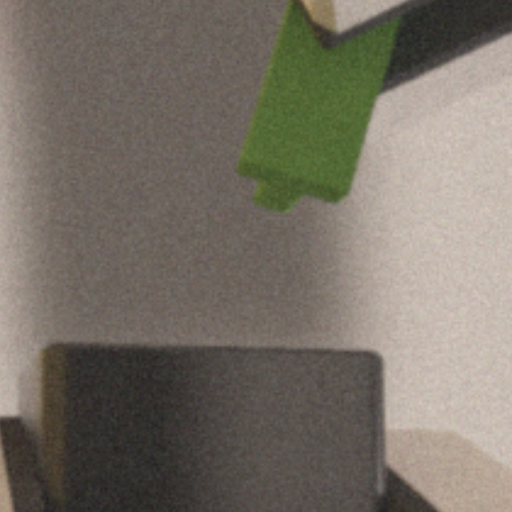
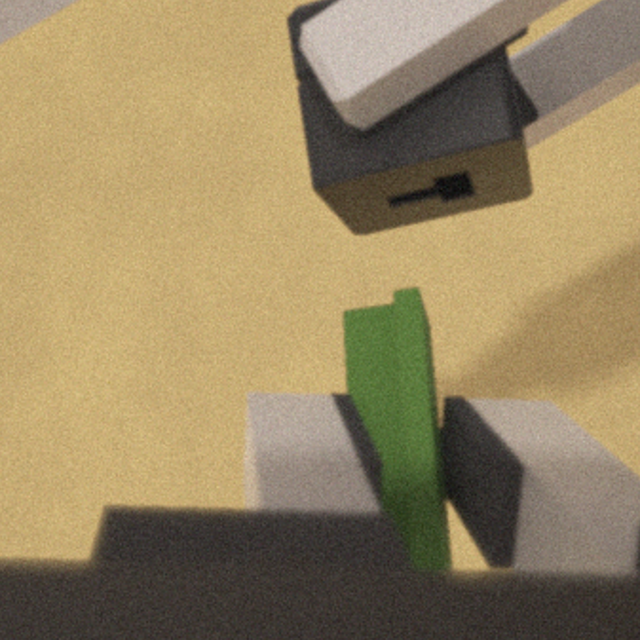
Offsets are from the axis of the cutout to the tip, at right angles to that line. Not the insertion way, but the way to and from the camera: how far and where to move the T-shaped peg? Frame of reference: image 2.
9 mm farther from the camera
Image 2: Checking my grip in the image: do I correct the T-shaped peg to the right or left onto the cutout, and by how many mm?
Right, 7 mm
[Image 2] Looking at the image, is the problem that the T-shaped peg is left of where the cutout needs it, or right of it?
It's left of it.
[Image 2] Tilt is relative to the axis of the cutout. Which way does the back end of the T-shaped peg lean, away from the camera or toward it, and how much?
Toward the camera, 17 degrees.
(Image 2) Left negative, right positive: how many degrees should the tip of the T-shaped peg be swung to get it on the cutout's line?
-4°
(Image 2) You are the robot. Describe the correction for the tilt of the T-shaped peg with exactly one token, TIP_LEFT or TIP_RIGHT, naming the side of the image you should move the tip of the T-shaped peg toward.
TIP_LEFT
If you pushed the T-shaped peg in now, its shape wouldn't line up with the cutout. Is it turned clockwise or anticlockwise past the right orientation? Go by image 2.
It's turned clockwise past it.
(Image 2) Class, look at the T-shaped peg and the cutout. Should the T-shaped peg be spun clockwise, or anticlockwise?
anticlockwise
